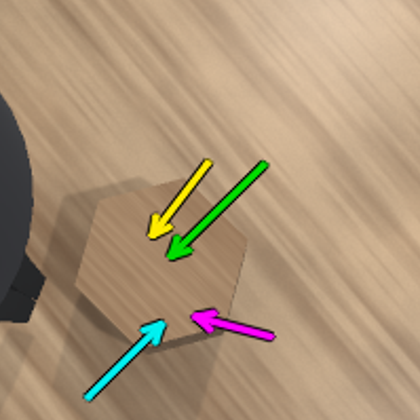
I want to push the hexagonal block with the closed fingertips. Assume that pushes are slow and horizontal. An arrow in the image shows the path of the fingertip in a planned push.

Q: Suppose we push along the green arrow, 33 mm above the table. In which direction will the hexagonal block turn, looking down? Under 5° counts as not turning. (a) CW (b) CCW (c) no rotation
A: c
